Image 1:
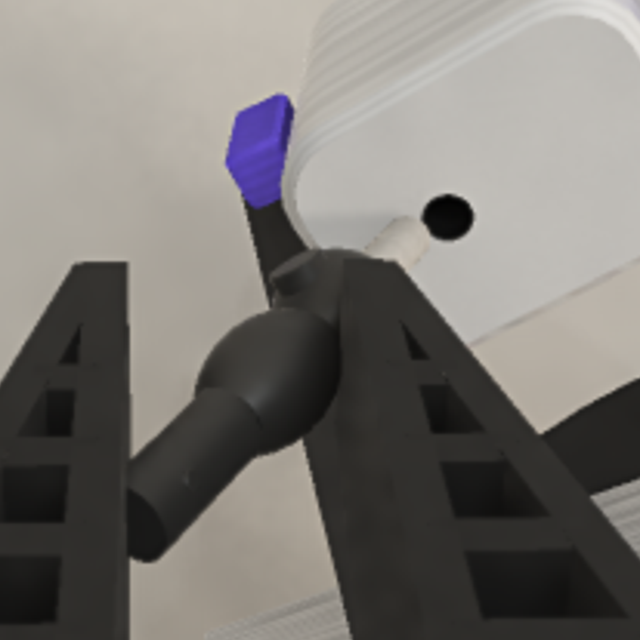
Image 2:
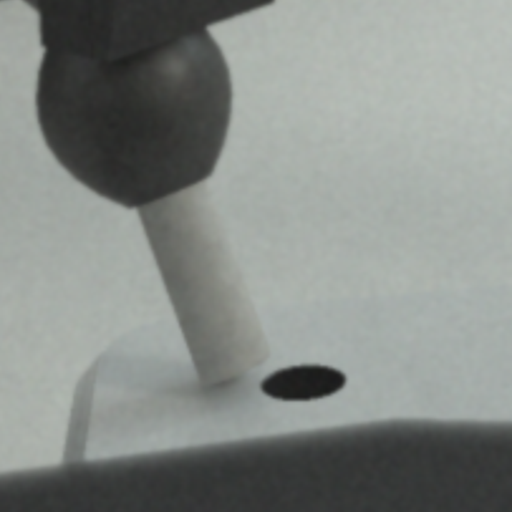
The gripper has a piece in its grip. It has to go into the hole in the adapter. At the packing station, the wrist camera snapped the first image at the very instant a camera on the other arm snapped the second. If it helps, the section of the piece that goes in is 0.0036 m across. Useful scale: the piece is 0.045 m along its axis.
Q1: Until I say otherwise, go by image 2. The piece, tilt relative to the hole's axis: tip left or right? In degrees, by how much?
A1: Right, 17°
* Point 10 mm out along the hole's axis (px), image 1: (445, 278)
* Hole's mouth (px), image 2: (303, 382)
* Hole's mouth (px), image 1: (447, 218)
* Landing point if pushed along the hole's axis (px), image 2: (237, 384)

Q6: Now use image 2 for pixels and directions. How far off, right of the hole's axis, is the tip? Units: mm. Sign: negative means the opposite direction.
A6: -3.1

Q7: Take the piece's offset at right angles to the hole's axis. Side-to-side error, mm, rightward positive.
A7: -3.1 mm
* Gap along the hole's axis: 0.8 mm

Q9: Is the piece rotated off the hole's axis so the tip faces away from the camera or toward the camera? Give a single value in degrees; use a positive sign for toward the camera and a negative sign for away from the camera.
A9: 12

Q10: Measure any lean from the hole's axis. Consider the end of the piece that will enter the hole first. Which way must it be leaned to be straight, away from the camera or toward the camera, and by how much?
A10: Away from the camera, 12°
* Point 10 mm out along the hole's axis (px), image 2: (290, 178)

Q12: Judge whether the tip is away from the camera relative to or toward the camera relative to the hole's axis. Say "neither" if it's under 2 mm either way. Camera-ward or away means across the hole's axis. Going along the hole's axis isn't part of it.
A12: neither

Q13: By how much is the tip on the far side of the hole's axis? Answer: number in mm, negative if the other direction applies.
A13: 0.4
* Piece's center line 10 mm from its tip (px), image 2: (163, 171)
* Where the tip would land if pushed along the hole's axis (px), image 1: (410, 231)
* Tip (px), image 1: (409, 236)
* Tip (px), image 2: (236, 369)

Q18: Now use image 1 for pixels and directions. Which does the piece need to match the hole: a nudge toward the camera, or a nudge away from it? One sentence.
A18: It needs a nudge toward the camera.

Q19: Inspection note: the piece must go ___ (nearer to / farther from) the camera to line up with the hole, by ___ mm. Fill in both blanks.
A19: Nearer to, 1.3 mm
